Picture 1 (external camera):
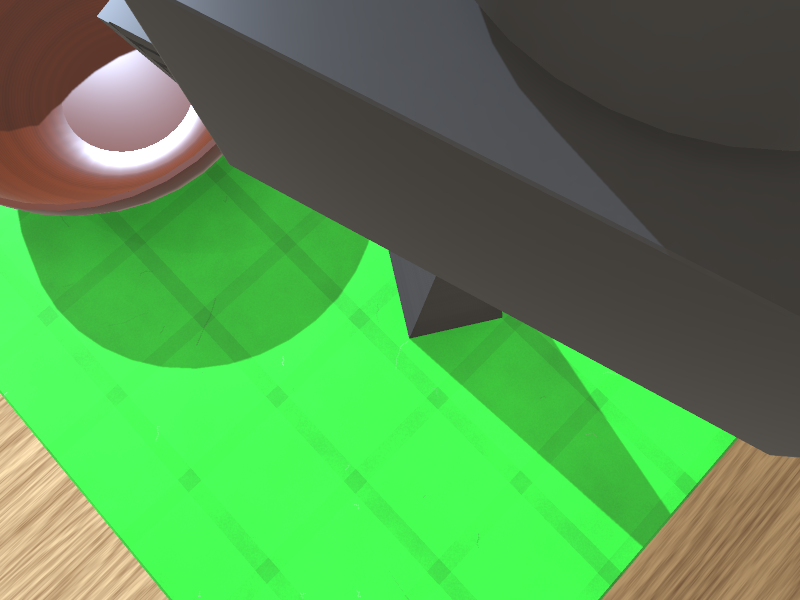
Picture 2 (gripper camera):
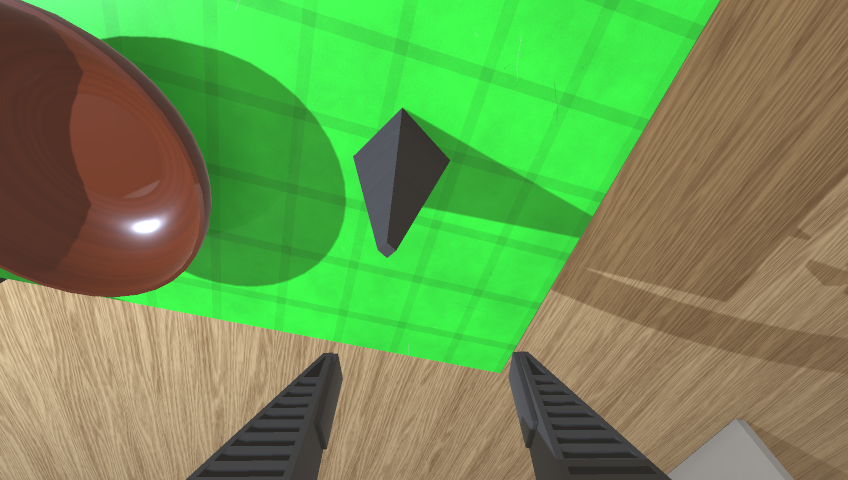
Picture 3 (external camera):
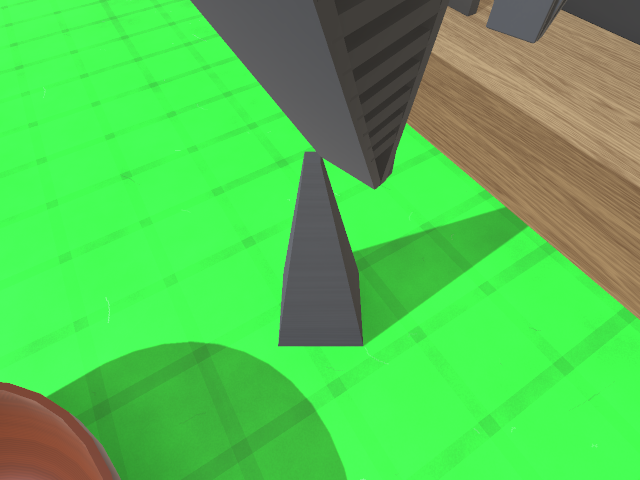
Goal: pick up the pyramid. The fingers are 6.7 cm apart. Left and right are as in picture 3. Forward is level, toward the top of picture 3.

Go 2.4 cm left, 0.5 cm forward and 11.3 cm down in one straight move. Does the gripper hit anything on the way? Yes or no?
Yes
